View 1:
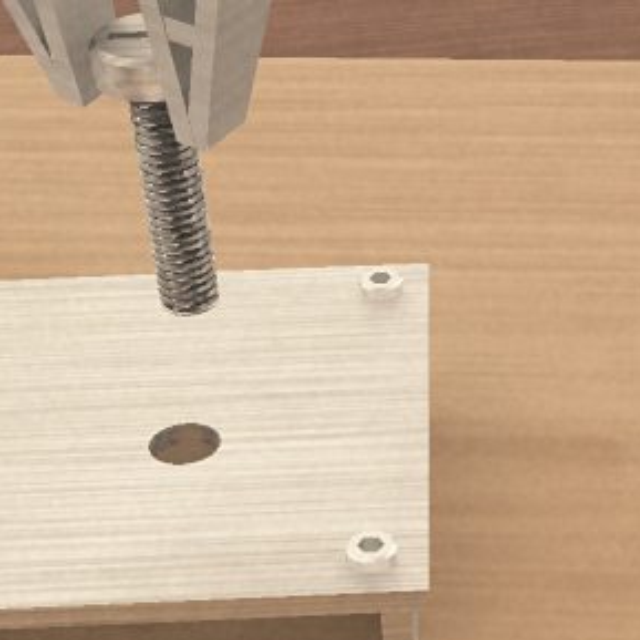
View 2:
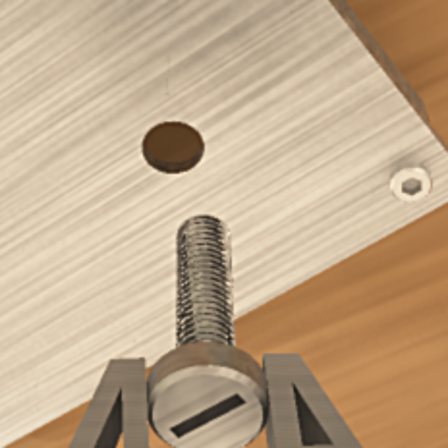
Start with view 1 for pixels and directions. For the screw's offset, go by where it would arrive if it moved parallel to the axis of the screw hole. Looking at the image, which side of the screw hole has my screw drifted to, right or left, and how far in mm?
Right, 2.7 mm
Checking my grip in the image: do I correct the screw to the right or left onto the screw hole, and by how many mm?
Left, 2.7 mm
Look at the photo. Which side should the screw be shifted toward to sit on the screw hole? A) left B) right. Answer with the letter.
A
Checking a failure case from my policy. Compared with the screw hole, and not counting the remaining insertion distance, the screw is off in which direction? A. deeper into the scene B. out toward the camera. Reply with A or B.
B
